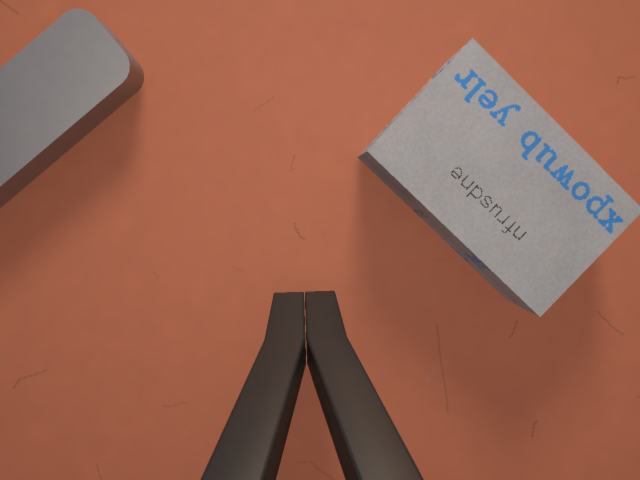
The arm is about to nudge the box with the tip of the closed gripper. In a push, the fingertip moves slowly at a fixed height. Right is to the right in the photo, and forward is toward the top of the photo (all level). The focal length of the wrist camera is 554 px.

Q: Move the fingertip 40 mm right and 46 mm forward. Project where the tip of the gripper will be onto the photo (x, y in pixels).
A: (451, 136)

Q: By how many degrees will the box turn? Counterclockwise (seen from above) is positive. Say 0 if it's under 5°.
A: -37
